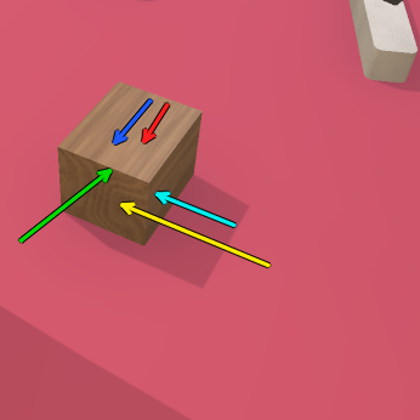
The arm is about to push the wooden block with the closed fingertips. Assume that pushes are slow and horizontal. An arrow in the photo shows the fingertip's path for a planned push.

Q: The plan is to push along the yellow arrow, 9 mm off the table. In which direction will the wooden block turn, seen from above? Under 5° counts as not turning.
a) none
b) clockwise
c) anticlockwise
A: b
